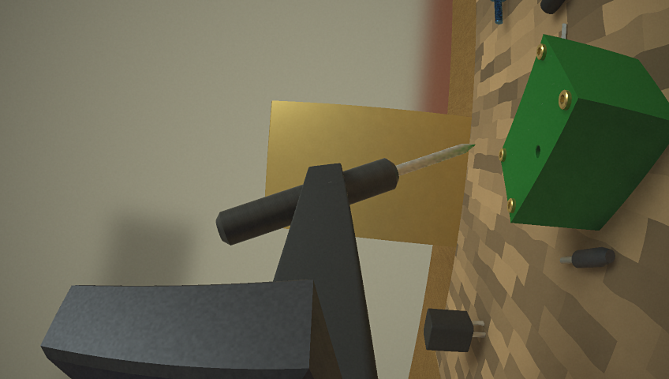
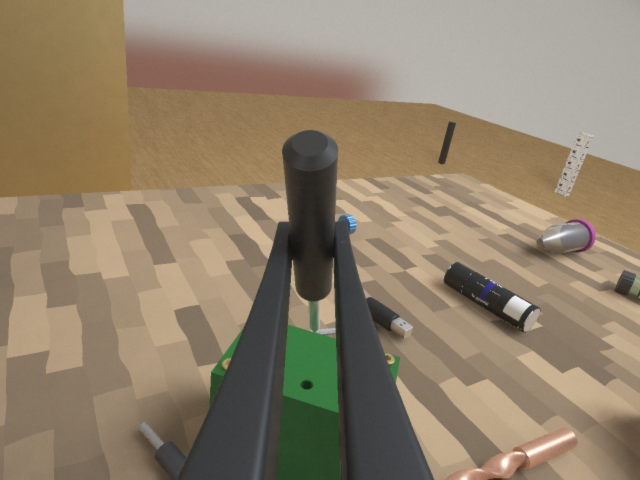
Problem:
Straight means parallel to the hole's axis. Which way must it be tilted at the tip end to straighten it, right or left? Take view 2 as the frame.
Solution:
left
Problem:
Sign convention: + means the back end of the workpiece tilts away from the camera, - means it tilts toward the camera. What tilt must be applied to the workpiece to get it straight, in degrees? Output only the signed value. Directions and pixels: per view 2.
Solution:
+31
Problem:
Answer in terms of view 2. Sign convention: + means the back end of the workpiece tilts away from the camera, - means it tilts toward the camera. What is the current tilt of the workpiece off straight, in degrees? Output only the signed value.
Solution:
-31
